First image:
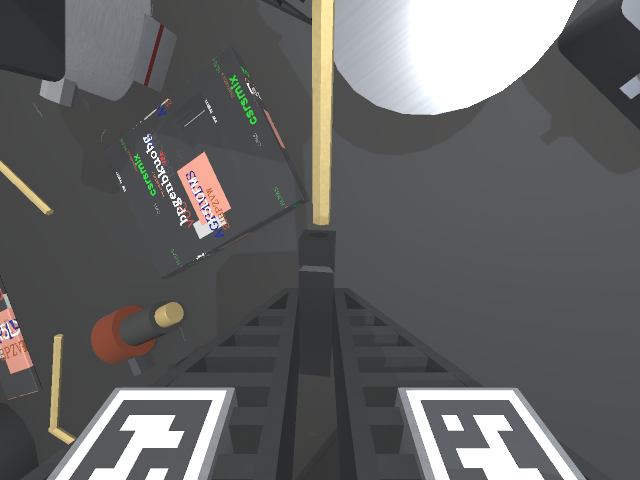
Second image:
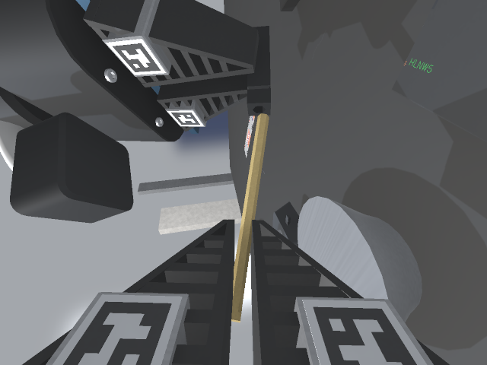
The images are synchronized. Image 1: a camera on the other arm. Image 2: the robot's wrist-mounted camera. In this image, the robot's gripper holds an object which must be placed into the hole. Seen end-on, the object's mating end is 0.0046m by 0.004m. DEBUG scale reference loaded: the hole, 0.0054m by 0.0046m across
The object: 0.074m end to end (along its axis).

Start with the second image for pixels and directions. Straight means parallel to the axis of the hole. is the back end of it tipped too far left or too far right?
left
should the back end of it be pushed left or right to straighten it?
right
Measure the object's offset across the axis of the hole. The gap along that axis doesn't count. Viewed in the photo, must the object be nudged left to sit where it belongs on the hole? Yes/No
Yes
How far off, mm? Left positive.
-2 mm
